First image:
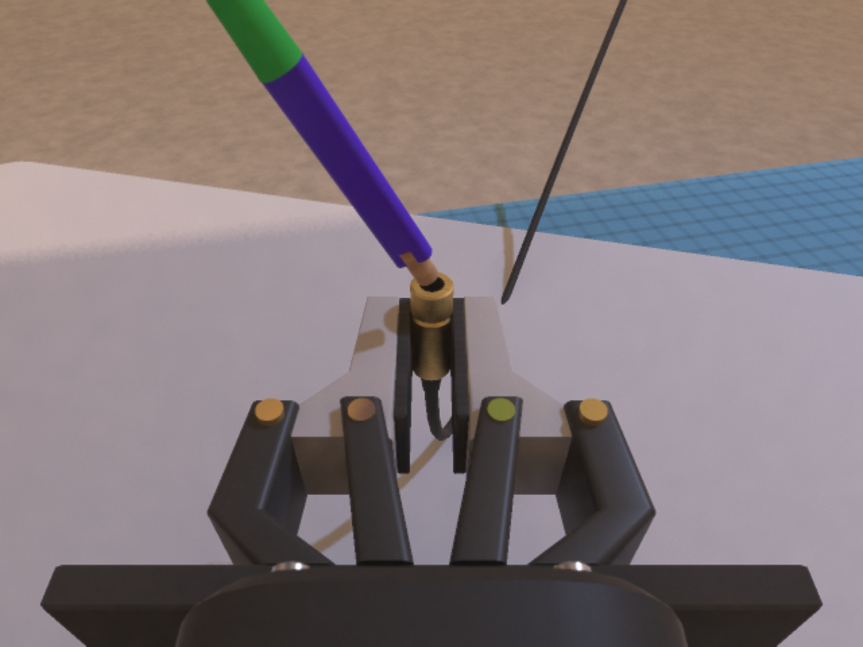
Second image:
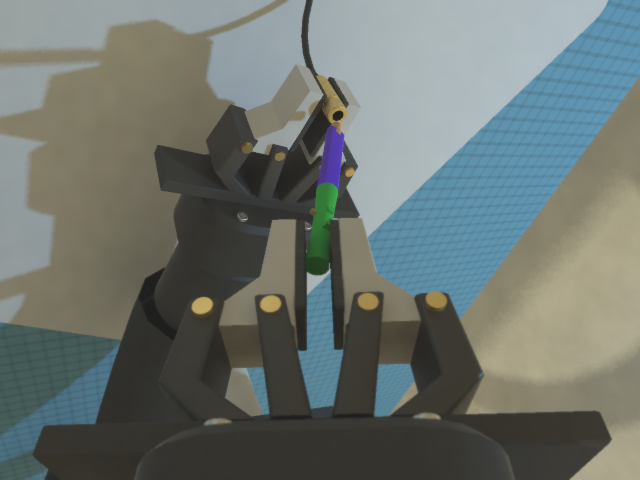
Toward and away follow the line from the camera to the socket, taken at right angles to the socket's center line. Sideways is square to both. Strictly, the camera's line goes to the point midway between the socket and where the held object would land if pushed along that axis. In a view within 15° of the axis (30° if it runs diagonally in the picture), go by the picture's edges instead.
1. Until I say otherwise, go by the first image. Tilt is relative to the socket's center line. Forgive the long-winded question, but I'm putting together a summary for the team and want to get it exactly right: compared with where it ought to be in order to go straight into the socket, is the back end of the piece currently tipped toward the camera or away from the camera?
Toward
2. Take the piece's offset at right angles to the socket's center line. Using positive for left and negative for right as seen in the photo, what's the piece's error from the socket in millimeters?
+1 mm
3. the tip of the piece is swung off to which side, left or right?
right
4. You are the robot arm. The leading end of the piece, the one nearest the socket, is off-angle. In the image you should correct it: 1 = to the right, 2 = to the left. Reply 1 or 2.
2
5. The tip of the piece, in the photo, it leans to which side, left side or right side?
right
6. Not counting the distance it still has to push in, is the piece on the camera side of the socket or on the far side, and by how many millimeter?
On the camera side, 3 mm.
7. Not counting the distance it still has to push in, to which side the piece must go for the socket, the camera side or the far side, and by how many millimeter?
To the far side, 3 mm.
